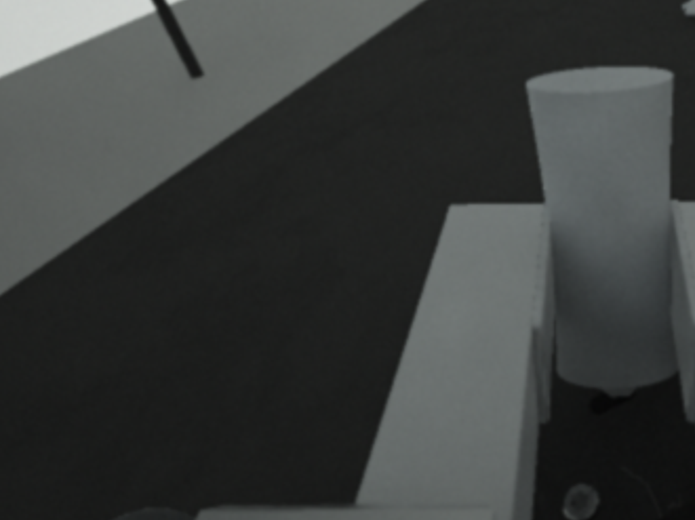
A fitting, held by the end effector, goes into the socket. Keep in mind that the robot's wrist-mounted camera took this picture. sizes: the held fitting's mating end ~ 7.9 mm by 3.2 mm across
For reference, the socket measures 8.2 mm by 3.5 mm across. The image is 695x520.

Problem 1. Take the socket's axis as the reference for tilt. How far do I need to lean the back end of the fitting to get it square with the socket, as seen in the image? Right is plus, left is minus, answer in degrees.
-9.5°

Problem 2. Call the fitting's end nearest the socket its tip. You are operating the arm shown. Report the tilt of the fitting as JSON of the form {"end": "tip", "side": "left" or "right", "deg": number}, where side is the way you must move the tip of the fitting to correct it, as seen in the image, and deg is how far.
{"end": "tip", "side": "right", "deg": 9.5}

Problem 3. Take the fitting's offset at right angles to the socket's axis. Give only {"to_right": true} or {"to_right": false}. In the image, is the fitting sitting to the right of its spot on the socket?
{"to_right": true}

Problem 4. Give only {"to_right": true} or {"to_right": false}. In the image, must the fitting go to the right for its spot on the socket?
{"to_right": false}

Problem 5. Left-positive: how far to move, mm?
1.4 mm

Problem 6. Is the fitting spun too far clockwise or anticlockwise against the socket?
clockwise
